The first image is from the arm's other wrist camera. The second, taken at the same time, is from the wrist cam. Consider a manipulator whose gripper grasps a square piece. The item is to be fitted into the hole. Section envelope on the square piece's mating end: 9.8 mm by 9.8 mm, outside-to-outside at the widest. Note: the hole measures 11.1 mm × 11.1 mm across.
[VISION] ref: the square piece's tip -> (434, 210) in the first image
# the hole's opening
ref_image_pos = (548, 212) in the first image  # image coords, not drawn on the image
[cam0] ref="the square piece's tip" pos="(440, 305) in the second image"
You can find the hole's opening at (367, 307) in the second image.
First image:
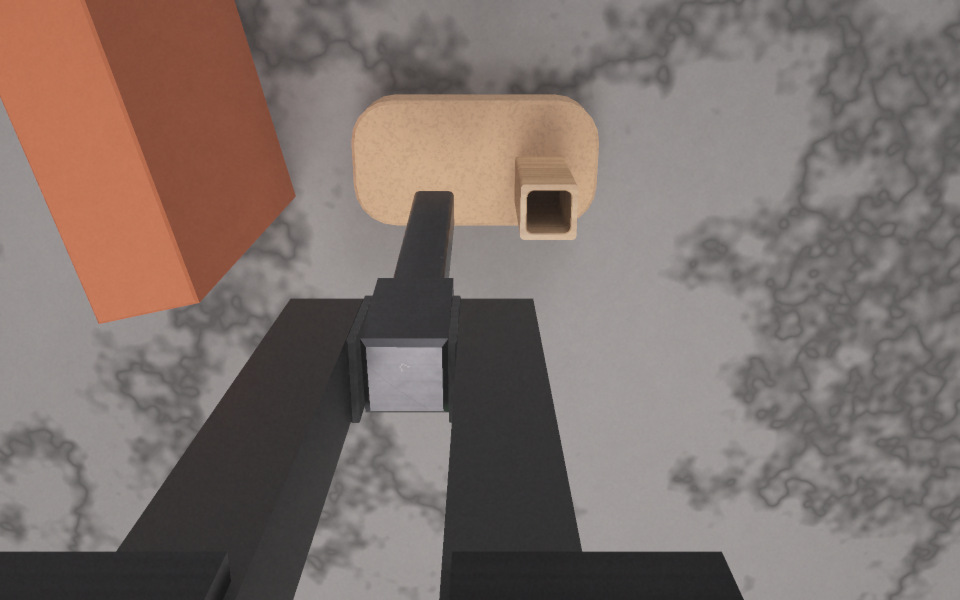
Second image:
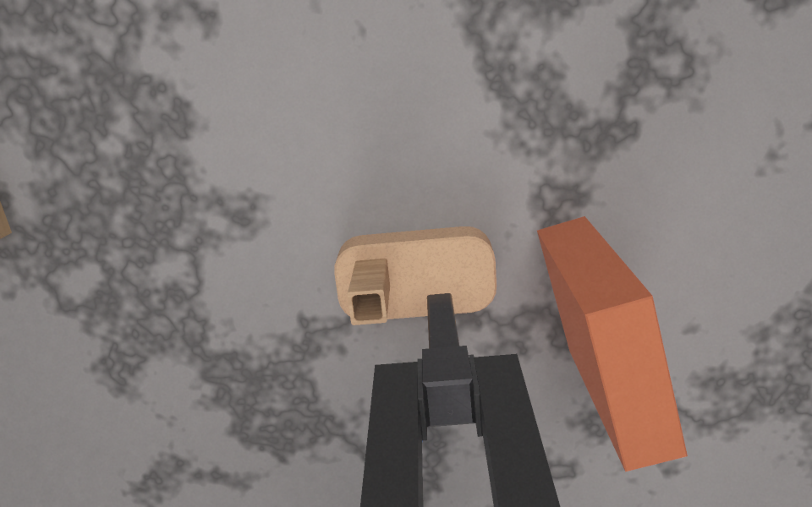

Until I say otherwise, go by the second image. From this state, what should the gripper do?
Tilt the square piece's rear end 4.3° away from the viewer, pivoting on its leading end. Shift the square piece 29 mm to the left and 3 mm away from the viewer. Then push it straight in.
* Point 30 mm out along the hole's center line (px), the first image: (560, 248)
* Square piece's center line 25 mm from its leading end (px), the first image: (428, 247)
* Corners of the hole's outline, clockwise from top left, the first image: (527, 190), (572, 190), (570, 233), (526, 233)
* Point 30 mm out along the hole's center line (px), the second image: (361, 342)
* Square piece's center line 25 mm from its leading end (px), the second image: (442, 329)
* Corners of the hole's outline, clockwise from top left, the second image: (351, 295), (379, 293), (382, 319), (354, 321)
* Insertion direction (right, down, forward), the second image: [0.01, -0.34, 0.94]
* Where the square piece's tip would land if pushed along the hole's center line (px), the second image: (440, 304)
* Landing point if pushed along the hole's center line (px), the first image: (434, 208)

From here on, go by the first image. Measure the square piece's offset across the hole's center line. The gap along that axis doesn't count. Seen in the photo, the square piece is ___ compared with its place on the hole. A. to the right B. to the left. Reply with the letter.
B

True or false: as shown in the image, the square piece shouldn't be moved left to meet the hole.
True
